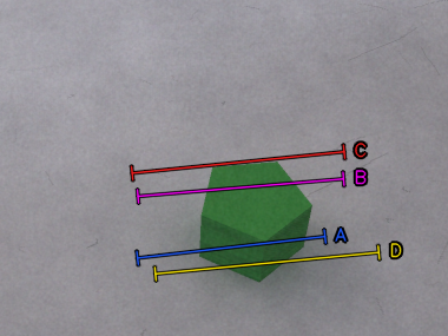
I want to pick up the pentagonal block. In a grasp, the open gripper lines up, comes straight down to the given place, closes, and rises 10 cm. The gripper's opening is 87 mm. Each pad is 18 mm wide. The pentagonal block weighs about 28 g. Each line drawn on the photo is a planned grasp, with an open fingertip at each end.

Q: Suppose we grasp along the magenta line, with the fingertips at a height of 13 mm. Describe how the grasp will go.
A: It's held firmly, and lifts cleanly.
